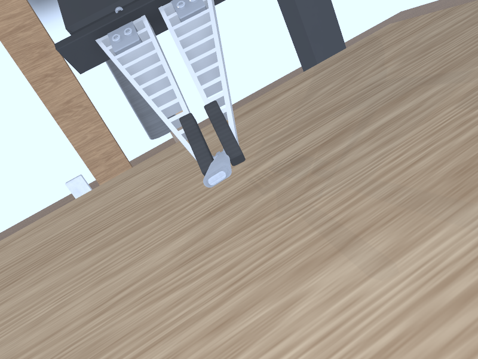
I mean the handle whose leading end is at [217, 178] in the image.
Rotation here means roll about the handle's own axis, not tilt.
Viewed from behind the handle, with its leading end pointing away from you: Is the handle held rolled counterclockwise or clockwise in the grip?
clockwise
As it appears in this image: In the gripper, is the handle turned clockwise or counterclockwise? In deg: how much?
counterclockwise, 6 degrees
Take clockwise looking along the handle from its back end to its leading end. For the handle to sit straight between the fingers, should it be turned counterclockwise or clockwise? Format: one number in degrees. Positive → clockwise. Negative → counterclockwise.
-6
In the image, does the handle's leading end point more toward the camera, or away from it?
toward
